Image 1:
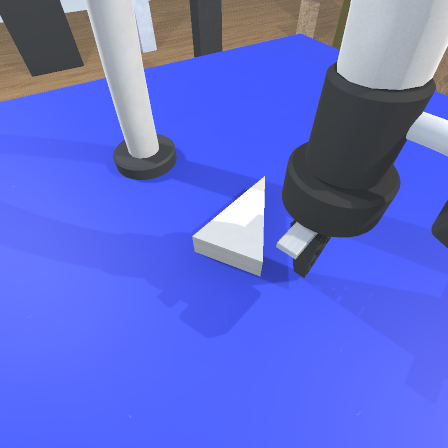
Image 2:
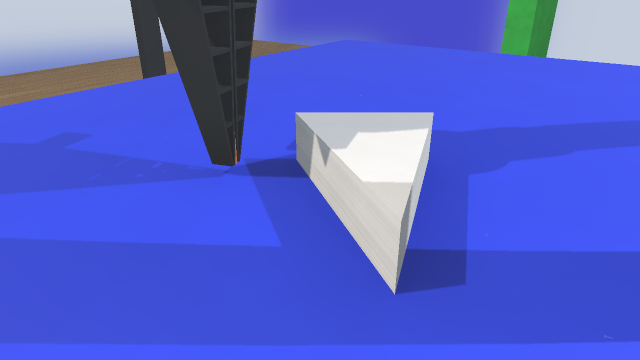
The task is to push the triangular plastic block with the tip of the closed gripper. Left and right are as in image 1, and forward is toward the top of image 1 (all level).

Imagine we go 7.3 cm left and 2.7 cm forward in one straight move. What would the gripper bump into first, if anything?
The triangular plastic block
